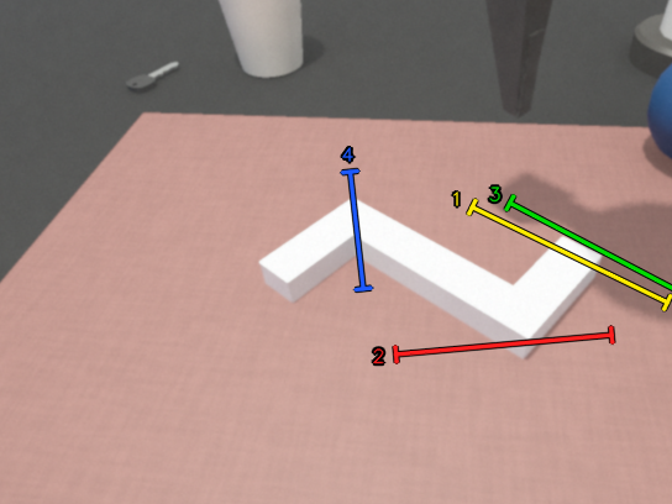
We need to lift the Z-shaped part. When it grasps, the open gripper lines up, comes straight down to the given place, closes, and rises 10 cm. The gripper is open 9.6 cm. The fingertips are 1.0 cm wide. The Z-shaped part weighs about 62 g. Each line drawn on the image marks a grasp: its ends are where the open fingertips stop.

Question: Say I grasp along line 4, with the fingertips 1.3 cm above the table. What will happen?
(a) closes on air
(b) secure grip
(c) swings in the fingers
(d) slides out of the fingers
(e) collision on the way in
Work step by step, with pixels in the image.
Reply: Open fingertips: [350, 171] and [363, 288]
Way in: clear.
The fingers overlap it by 0.3 cm from their tips.
Width at the pads: 3.7 cm
Once gripped, the pads press on it about 20° from head-on.
Weight: about 62 g
Center of mass: [428, 269], 4.9 cm horizontally from the middle of where it's gripped
The pads can hold that.
Answer: b
